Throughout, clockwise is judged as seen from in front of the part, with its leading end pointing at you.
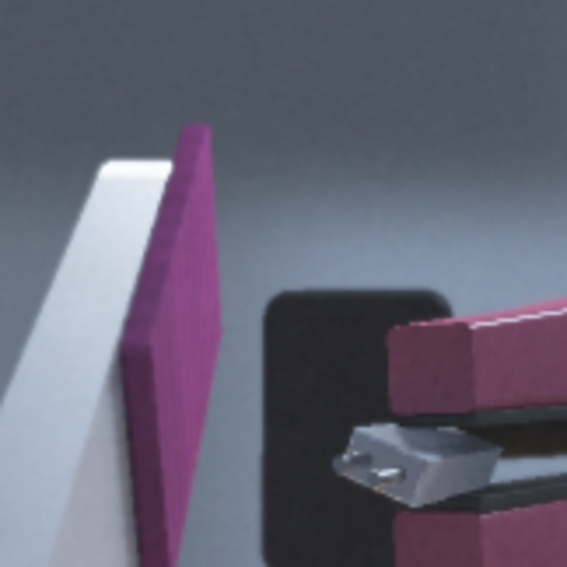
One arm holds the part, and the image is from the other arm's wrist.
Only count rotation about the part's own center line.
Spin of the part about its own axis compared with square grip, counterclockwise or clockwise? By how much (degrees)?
23° clockwise
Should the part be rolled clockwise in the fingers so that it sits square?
no
